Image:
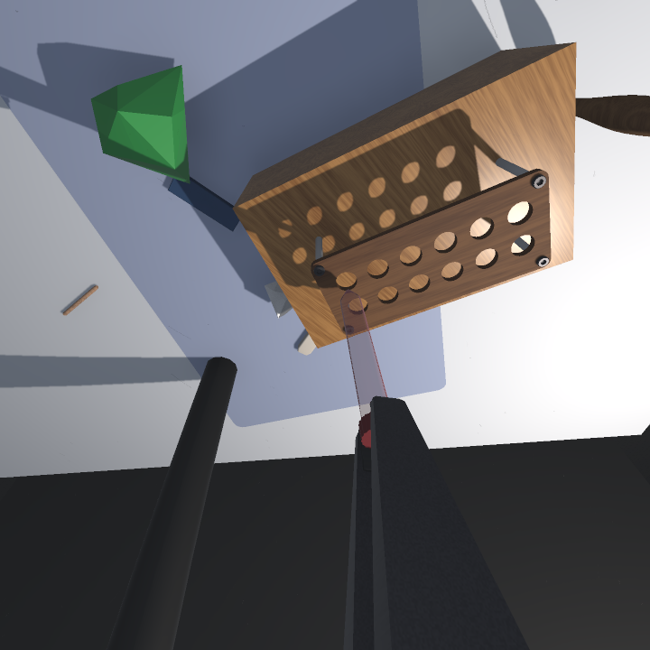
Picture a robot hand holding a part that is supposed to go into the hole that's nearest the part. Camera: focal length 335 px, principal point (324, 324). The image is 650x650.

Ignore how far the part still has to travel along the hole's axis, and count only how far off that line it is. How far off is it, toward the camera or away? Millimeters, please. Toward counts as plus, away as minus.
-4.6 mm

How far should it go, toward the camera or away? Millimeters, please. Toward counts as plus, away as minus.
+4.6 mm

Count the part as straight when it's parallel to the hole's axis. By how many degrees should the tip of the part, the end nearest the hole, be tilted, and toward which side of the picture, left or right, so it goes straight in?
3° to the right
